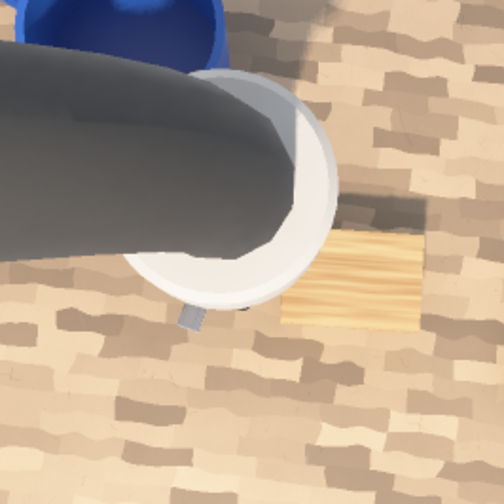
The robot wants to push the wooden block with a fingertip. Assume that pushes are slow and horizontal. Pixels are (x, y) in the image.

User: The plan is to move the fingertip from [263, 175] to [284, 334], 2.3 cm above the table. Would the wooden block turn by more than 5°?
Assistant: Yes.
